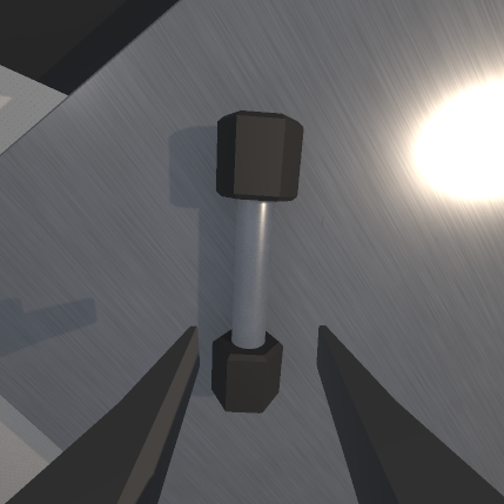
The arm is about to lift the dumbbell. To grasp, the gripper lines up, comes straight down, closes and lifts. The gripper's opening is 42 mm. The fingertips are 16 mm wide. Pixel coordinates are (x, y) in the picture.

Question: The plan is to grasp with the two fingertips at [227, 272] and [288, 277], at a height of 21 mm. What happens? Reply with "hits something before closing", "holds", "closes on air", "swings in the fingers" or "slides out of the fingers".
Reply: holds
